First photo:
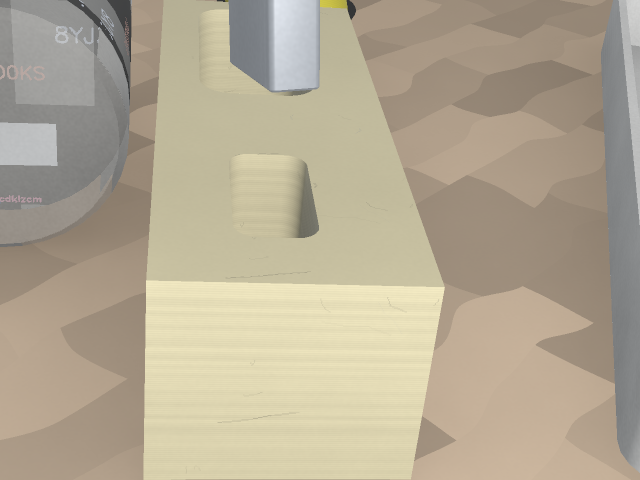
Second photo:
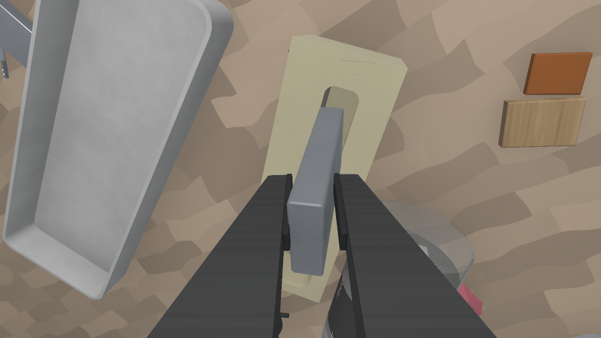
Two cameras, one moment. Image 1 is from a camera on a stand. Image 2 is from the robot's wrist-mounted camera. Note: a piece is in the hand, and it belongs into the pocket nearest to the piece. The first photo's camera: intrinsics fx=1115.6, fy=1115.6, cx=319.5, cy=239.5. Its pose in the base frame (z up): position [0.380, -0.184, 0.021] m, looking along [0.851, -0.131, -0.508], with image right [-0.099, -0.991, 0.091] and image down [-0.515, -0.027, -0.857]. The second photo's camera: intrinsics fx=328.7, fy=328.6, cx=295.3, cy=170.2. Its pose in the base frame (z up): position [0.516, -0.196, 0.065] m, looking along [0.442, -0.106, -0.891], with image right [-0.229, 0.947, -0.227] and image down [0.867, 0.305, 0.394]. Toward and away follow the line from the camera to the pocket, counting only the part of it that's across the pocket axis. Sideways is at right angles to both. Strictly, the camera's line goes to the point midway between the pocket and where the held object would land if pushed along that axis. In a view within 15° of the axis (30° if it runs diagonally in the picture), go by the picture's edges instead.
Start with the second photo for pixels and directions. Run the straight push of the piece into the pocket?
No. Swing the piece's back end 5.1° left and 10.0° closer to the camera, pivoting on its tip. Roll it 13.4° clockwise, as seen from its back end. Then guide it straight in.

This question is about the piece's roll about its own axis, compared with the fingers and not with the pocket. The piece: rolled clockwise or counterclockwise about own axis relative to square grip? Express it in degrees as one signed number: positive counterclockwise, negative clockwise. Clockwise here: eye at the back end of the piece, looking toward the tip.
0.3

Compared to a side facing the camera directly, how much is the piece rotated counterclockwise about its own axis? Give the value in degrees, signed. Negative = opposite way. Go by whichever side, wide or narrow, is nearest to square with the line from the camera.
10.3
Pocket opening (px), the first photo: (271, 193)
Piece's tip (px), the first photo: (272, 75)
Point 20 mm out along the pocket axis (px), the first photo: (279, 91)
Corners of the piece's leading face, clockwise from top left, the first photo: (228, 63), (275, 60), (321, 89), (270, 93)
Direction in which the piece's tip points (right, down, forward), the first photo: [0.00, 0.94, 0.35]
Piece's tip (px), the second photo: (330, 138)
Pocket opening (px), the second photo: (333, 123)
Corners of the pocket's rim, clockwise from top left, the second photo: (326, 83), (361, 93), (339, 160), (308, 150)
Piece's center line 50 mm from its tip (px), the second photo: (307, 235)
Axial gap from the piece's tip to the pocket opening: 23 mm
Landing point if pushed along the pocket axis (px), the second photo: (337, 121)
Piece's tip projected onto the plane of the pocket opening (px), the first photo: (263, 196)

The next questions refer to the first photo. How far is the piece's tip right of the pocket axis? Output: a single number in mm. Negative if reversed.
-1

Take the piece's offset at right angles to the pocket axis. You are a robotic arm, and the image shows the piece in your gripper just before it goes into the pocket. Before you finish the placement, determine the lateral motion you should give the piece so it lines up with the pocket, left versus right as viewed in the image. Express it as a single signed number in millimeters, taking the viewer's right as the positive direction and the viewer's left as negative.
+1 mm
